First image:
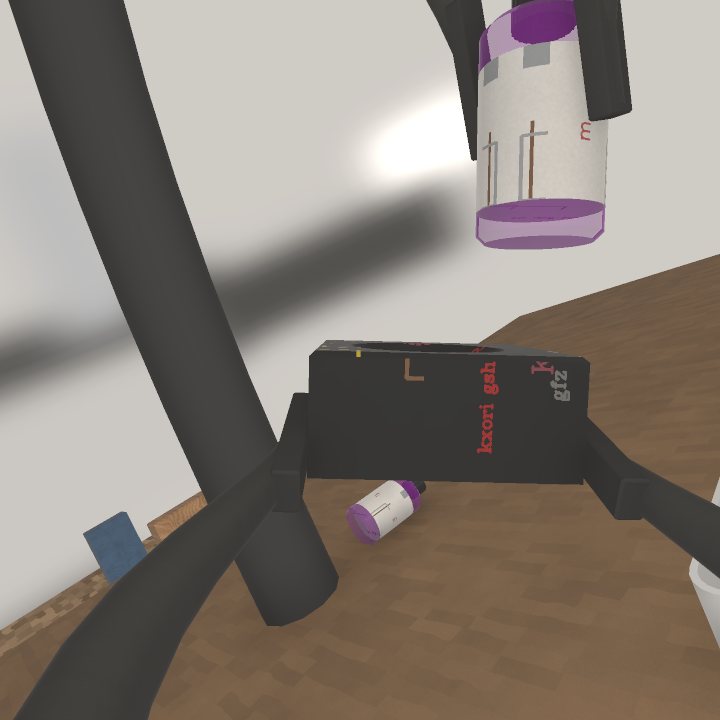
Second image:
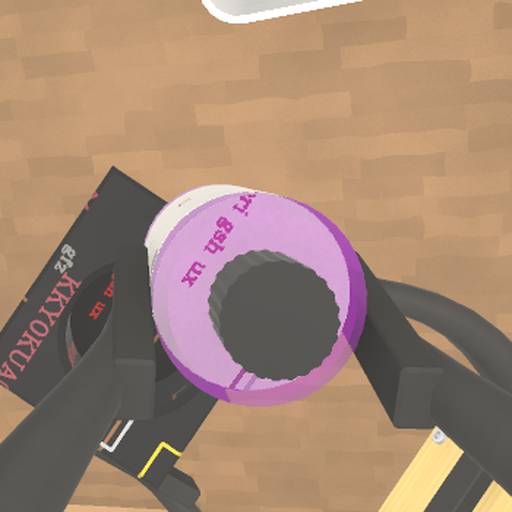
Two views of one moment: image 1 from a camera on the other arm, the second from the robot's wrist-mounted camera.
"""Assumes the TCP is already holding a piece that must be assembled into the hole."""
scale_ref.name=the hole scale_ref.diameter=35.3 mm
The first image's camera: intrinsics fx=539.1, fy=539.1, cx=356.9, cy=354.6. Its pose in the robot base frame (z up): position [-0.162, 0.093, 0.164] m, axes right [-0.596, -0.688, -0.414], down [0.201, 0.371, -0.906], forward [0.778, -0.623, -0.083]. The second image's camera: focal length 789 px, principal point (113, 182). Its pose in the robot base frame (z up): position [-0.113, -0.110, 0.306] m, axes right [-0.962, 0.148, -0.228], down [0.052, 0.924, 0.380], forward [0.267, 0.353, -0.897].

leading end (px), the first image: (537, 243)
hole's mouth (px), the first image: (426, 347)
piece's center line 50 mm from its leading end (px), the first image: (542, 39)
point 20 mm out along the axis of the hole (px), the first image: (429, 268)
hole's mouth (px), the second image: (138, 339)
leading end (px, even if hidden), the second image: (216, 257)
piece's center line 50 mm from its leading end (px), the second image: (259, 300)
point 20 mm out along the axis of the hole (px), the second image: (141, 358)
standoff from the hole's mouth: 27 mm
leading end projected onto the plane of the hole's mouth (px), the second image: (201, 246)
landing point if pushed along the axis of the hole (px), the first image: (532, 349)
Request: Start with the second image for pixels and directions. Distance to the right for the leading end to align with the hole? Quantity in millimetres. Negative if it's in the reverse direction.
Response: -15
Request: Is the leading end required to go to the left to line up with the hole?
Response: yes
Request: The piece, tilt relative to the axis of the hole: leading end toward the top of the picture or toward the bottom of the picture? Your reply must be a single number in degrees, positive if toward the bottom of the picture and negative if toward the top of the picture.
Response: -1
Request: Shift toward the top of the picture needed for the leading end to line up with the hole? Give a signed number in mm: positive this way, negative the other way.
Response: -23
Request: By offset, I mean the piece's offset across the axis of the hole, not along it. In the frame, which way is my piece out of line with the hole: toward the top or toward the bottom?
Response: top
